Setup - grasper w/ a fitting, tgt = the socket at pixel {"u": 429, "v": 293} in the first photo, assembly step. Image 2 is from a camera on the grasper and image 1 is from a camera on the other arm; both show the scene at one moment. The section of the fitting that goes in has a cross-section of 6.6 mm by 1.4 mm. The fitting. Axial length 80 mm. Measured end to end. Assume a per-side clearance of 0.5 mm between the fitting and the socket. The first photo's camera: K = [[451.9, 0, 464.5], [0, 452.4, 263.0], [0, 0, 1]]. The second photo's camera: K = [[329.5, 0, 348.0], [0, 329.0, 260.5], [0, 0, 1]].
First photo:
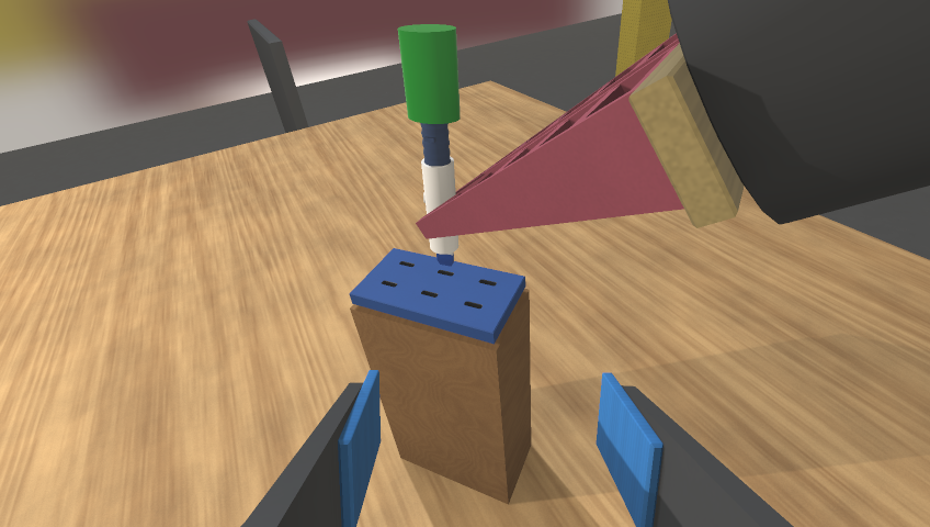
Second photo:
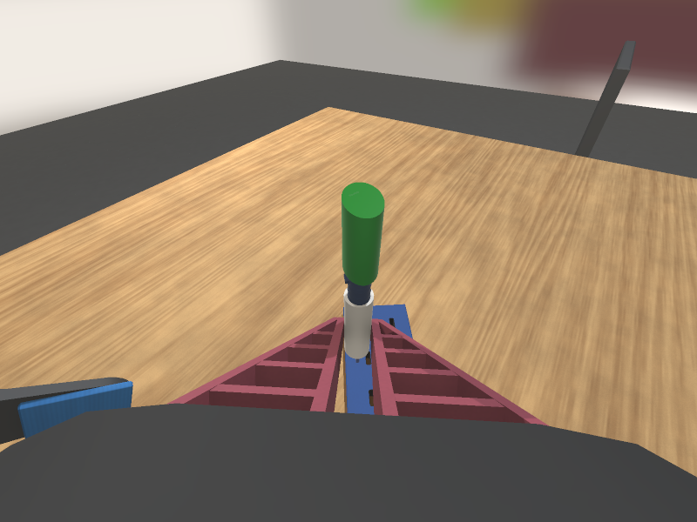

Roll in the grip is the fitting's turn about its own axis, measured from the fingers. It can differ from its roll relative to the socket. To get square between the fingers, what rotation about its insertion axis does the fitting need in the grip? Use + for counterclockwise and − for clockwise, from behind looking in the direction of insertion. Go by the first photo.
-12°
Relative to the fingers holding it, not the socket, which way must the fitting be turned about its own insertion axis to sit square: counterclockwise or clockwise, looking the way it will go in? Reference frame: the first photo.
Clockwise
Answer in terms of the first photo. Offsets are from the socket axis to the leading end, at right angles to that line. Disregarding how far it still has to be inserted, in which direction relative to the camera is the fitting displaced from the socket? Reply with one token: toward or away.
toward
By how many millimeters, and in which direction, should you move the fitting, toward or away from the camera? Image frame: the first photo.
14 mm away from the camera
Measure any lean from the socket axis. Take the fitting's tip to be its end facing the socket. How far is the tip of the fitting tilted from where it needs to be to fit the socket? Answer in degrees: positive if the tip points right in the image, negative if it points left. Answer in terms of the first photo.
-3°
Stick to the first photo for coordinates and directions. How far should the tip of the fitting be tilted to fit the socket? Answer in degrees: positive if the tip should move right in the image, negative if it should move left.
+3°
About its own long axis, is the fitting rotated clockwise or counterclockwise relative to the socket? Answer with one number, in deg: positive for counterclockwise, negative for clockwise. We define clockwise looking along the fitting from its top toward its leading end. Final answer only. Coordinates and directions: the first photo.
+6
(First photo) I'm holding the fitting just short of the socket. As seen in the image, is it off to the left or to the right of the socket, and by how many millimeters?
To the right, 8 mm
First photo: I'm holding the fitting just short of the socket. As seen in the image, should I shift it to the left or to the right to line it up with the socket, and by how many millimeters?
To the left, 8 mm
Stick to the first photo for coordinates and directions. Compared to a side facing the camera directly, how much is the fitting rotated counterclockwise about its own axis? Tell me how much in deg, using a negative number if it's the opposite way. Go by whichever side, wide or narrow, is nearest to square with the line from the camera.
-24
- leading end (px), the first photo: (445, 264)
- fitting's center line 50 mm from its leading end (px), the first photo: (435, 136)
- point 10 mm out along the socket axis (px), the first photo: (426, 275)
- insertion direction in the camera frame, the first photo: [0.10, 0.79, 0.60]
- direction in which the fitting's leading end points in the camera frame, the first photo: [0.04, 0.80, 0.61]
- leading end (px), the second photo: (356, 357)
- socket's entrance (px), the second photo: (368, 357)
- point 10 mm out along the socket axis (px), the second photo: (368, 346)
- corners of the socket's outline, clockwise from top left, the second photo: (365, 351), (369, 351), (371, 364), (366, 364)
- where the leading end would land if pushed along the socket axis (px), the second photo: (356, 386)
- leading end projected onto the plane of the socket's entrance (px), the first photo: (453, 312)
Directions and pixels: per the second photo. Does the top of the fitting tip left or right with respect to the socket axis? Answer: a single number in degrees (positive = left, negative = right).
-2
